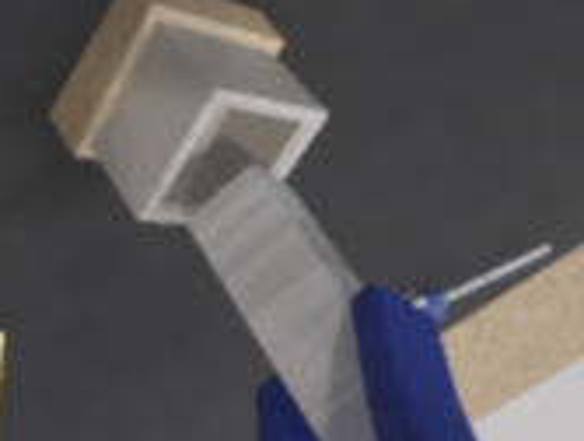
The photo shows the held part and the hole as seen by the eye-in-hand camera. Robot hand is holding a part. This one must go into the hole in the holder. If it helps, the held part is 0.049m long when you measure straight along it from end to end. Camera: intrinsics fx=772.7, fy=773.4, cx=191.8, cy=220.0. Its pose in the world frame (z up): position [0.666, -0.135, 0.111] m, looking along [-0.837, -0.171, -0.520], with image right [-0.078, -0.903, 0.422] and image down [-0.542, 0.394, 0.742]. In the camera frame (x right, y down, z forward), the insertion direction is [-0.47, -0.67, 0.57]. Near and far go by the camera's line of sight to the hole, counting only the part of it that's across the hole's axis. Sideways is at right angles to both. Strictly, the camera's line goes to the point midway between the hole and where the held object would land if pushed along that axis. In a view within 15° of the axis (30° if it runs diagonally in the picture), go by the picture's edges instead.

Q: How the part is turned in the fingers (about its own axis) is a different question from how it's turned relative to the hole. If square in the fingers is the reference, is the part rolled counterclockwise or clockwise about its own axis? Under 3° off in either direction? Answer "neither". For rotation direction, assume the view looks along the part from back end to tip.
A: Clockwise
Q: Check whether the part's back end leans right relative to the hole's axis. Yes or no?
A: No
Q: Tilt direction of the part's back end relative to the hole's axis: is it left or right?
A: Left
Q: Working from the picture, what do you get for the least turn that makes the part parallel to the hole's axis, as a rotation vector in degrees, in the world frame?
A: [1, 8, 0]
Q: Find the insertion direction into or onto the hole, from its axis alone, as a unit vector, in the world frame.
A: [-0.07, 0.06, -1.00]
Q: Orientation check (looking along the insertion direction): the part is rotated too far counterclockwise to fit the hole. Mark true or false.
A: False
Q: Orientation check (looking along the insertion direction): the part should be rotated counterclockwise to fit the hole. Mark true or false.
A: True
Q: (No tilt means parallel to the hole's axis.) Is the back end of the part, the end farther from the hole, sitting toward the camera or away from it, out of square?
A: Away from it
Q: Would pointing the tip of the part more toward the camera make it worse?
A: Yes
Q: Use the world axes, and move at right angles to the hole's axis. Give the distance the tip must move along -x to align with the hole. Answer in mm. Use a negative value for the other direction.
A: -1.5
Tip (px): (238, 203)
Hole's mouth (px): (235, 167)
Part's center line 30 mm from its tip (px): (331, 341)
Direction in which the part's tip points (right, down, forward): [-0.47, -0.75, 0.46]
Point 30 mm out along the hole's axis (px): (329, 285)
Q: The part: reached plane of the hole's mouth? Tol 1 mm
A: No
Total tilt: 8°
